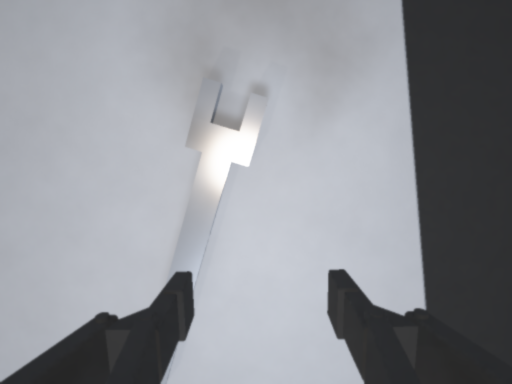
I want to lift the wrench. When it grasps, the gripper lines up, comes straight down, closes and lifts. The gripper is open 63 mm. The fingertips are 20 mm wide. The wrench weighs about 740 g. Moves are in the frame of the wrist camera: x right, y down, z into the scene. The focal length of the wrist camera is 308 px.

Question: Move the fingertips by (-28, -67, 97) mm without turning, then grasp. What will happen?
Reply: It swings in the fingers, since they grip too far from its center of mass.

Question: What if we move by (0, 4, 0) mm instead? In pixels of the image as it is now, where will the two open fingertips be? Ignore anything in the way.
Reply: (193, 301) and (327, 299)

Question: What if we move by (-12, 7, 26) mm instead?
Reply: (182, 290) and (295, 288)
